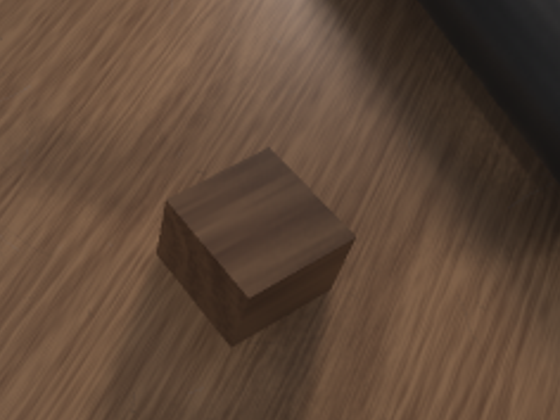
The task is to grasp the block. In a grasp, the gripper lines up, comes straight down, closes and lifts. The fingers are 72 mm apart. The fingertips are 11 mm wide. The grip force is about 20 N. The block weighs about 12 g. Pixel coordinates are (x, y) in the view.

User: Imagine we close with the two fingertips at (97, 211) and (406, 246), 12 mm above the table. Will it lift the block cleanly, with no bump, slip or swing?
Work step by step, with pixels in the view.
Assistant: Way in: clear.
The fingers overlap it by 11 mm from their tips.
Width at the pads: 41 mm
Once gripped, the pads press on it about 10° from head-on.
Weight: about 12 g
Center of mass: (250, 246), 4 mm horizontally from the middle of where it's gripped
The pads can hold that.
Answer: Yes.
